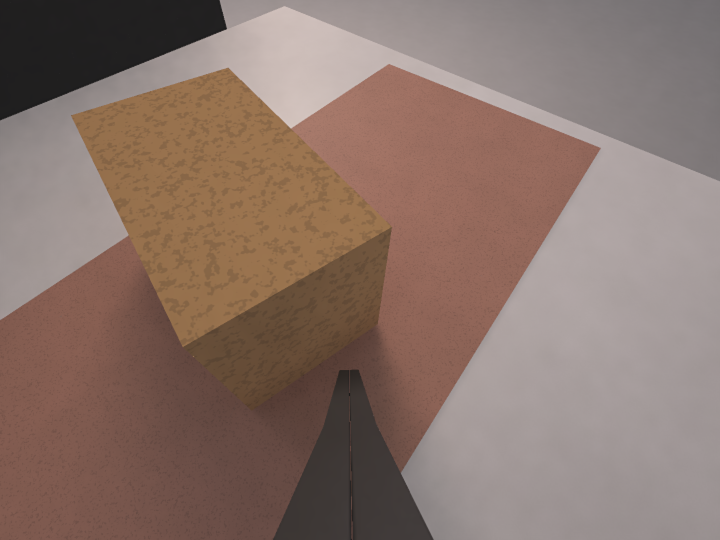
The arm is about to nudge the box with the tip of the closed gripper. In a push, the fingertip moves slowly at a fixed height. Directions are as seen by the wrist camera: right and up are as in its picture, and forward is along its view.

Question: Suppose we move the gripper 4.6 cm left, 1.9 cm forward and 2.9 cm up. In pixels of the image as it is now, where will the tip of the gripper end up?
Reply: [256, 311]

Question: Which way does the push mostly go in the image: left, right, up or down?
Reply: left

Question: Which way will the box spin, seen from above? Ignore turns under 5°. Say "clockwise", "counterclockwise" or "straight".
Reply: clockwise

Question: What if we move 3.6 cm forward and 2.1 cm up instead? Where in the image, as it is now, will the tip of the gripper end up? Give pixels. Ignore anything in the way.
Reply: [351, 323]

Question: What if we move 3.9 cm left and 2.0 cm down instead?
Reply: [261, 427]

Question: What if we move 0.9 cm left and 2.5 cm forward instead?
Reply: [333, 366]

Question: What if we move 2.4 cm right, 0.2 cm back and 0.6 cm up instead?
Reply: [403, 370]

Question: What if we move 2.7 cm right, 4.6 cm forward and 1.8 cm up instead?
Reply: [398, 325]

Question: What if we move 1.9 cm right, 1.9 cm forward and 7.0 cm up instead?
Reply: [387, 229]

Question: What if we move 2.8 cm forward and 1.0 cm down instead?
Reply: [350, 384]

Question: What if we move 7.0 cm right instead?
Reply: [507, 382]
